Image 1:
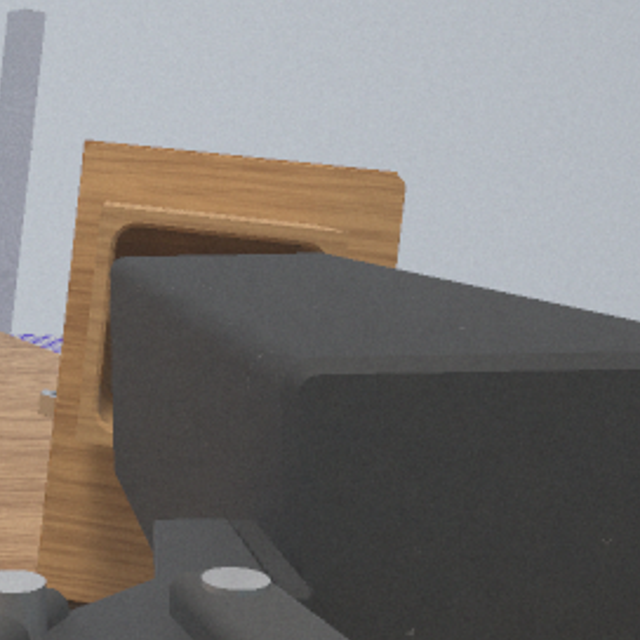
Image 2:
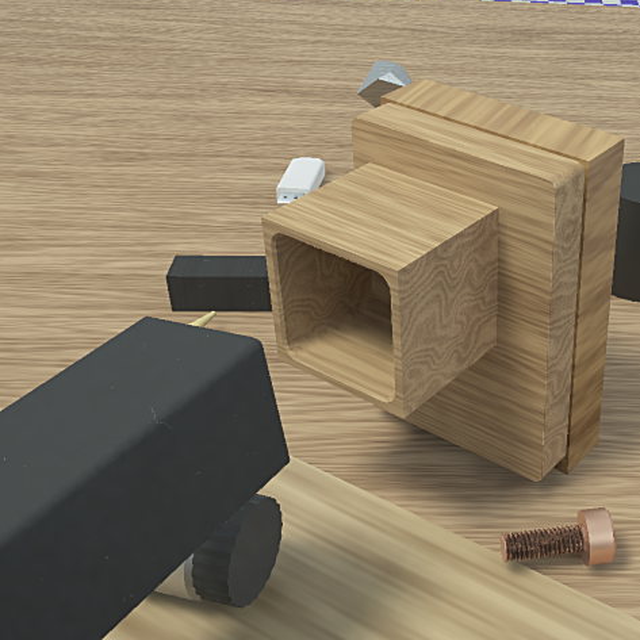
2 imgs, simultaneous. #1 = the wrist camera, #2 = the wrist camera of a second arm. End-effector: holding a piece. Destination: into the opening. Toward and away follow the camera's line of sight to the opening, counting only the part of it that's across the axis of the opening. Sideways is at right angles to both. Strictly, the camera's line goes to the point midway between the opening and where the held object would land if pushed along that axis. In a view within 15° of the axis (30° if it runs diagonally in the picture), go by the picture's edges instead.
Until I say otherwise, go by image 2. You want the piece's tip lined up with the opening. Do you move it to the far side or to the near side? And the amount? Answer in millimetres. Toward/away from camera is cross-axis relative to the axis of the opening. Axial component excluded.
far side, 0.5 mm
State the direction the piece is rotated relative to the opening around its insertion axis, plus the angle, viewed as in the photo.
counterclockwise, 7°
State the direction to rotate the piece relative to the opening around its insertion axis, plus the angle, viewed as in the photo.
clockwise, 7°
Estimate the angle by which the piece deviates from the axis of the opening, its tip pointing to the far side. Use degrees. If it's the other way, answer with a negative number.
6
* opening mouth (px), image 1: (209, 339)
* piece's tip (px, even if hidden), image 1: (224, 367)
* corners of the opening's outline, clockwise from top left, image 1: (117, 224), (328, 248), (304, 456), (94, 426)
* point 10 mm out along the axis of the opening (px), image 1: (212, 345)
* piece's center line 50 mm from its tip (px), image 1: (299, 424)
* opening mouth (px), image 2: (333, 318)
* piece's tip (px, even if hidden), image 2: (219, 388)
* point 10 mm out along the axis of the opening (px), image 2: (310, 333)
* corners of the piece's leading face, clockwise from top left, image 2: (148, 317), (261, 339), (290, 459), (182, 432)
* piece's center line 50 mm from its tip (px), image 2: (80, 498)
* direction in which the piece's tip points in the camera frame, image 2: [0.40, -0.47, 0.78]
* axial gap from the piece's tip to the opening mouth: 45.2 mm
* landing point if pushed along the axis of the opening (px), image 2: (333, 316)
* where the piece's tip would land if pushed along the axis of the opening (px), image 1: (209, 335)
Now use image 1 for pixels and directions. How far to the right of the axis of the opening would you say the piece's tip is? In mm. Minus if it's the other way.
0.0
